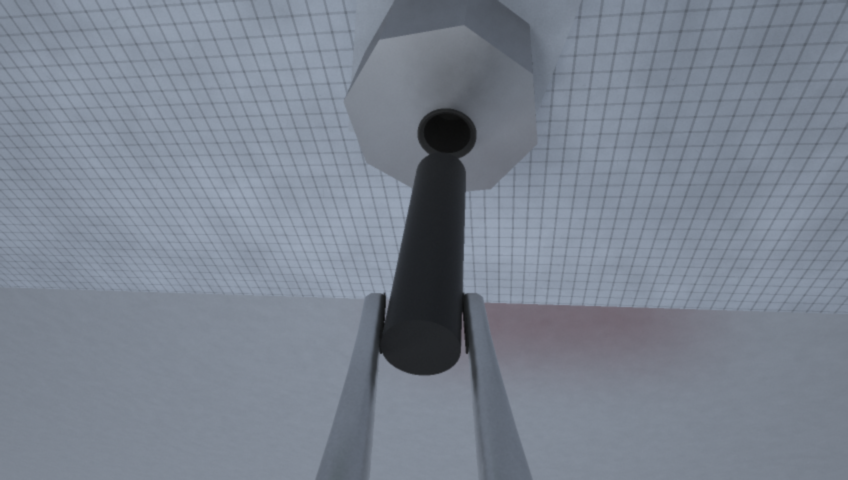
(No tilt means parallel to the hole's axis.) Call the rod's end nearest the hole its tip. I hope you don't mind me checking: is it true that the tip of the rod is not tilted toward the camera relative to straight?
Yes
